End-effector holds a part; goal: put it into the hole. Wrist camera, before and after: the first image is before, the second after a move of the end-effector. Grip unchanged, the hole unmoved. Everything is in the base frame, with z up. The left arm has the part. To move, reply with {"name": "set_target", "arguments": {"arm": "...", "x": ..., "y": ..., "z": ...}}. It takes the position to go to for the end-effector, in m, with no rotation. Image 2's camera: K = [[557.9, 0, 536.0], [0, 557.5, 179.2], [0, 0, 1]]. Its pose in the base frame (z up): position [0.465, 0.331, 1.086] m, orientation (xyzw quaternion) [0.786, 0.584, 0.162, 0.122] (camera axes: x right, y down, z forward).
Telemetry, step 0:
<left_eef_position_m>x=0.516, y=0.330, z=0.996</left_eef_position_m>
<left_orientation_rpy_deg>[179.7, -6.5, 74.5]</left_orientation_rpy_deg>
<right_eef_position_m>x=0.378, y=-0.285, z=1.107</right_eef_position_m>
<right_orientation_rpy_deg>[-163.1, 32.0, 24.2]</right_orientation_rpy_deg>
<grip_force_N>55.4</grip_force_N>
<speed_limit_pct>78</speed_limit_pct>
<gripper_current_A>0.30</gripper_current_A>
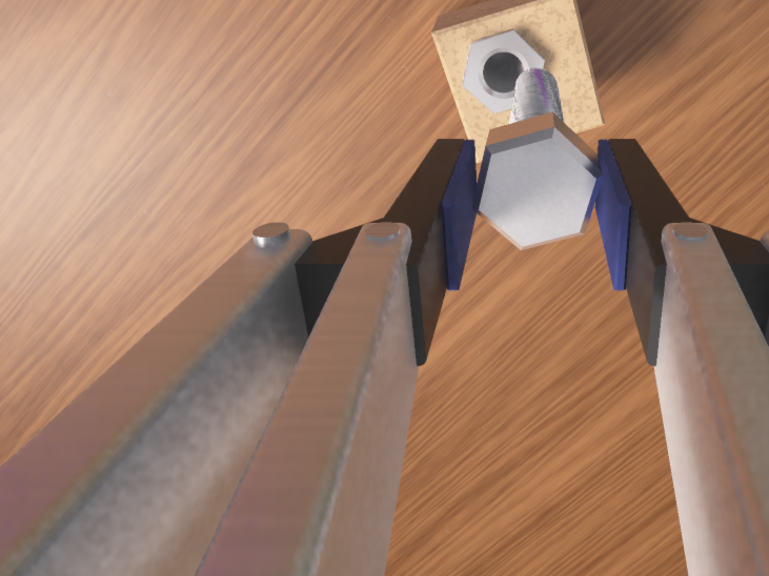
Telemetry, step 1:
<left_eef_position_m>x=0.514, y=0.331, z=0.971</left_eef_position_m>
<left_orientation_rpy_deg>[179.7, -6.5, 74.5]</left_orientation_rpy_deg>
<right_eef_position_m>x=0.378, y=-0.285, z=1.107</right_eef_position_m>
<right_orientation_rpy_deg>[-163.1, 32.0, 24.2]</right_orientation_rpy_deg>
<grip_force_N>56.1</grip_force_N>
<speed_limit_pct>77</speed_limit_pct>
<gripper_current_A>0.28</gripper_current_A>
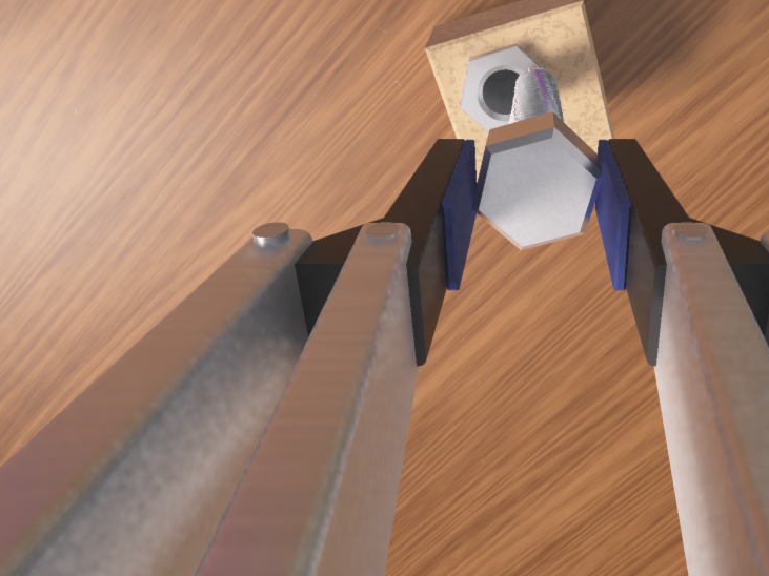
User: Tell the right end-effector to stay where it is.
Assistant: {"name": "set_target", "arguments": {"arm": "right", "x": 0.378, "y": -0.285, "z": 1.107}}
